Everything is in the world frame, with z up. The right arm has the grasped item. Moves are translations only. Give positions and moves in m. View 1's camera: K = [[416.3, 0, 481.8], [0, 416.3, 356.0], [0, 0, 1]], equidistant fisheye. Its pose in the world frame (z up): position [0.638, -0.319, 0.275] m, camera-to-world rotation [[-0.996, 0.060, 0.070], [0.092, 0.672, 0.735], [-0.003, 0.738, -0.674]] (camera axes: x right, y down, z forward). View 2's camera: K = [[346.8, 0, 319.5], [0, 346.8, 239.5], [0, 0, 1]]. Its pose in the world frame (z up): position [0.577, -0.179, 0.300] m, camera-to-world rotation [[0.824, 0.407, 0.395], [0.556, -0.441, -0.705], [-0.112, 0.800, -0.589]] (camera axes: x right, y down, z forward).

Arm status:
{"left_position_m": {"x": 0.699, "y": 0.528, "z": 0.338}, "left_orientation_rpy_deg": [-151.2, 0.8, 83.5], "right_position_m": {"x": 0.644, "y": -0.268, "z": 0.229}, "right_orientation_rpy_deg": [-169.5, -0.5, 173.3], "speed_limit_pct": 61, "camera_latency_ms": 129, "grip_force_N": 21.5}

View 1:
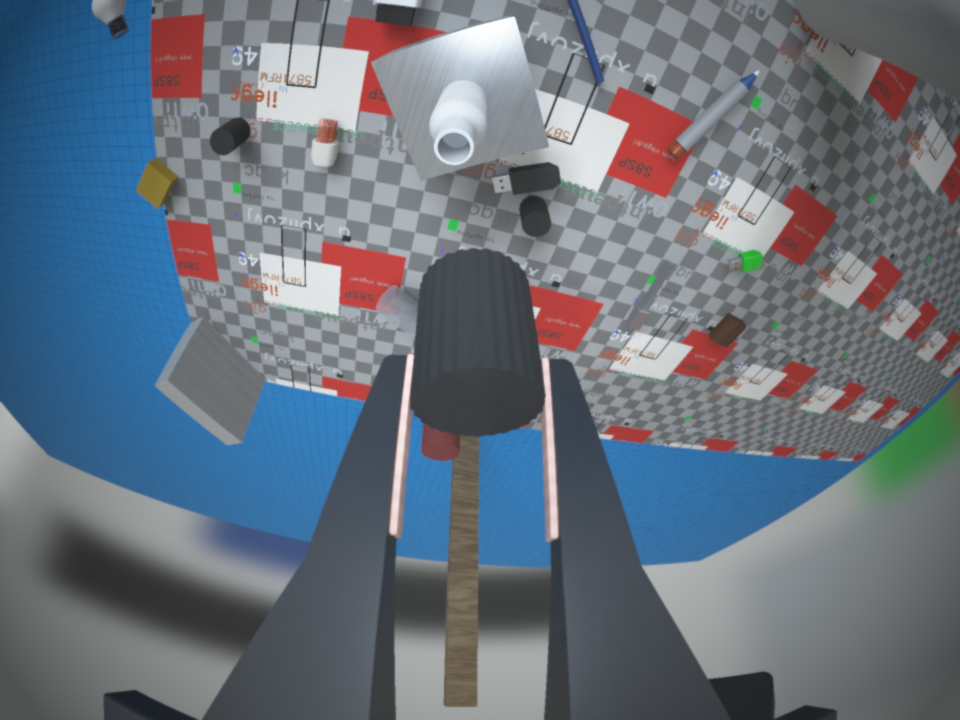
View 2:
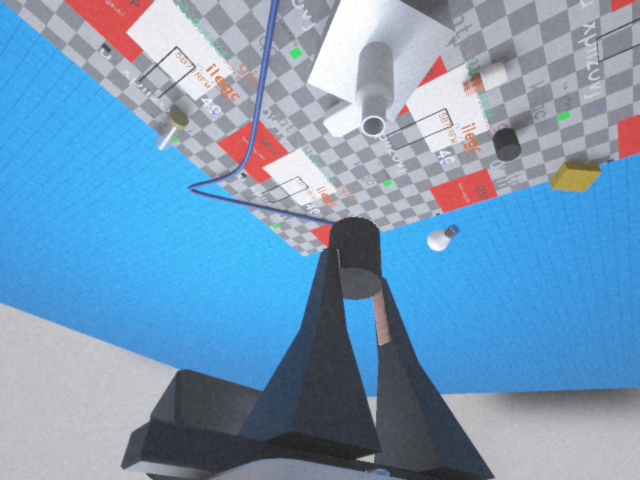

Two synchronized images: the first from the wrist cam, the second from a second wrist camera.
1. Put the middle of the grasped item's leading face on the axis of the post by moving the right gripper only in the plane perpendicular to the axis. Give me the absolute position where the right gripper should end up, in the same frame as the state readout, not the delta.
{"x": 0.653, "y": -0.269, "z": 0.229}
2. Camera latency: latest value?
129 ms
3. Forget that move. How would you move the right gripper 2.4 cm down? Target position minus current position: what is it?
{"x": 0.000, "y": 0.000, "z": -0.024}
